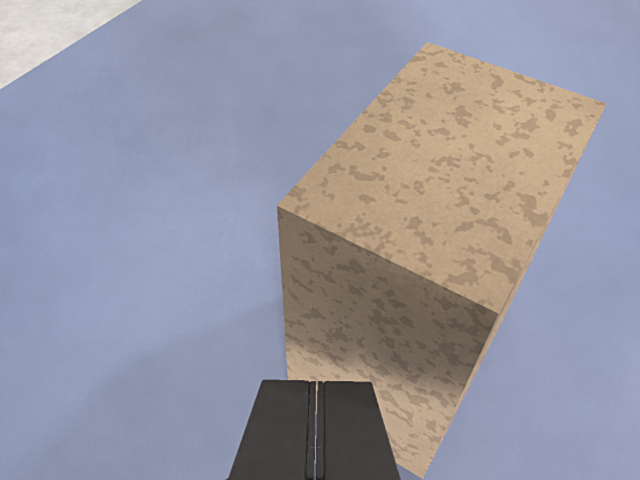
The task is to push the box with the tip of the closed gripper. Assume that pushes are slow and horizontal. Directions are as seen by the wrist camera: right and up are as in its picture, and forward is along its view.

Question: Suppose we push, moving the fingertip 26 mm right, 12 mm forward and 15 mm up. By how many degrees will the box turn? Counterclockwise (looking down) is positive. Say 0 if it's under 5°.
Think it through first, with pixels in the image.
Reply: The push goes from (316, 418) to (440, 329).
In the image, it goes mostly right.
The center of mass is at (424, 271). Projected to the push's height, it's at (432, 241).
The push's line passes below the center of mass.
Pushing right, below the center of mass, turns it counterclockwise.
Answer: 22

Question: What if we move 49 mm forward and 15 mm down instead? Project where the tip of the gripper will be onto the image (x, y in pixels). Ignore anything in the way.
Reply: (317, 418)
